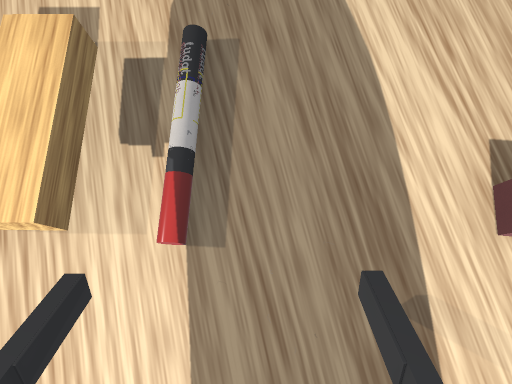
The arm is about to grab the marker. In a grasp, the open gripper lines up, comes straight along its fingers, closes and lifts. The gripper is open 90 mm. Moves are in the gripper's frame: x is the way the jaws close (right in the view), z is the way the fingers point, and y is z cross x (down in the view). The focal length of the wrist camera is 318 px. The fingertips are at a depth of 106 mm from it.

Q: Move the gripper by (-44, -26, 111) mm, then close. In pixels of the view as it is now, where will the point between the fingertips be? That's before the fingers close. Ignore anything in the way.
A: (166, 126)

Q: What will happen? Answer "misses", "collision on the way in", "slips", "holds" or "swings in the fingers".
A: holds

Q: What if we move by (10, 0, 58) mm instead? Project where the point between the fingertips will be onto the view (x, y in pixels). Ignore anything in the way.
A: (254, 202)

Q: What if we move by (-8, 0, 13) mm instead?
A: (205, 260)

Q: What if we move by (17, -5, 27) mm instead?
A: (270, 227)

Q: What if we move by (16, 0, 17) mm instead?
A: (269, 251)

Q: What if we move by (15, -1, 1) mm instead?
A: (267, 279)

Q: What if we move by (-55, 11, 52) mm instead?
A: (124, 229)

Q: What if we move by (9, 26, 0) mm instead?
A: (251, 338)
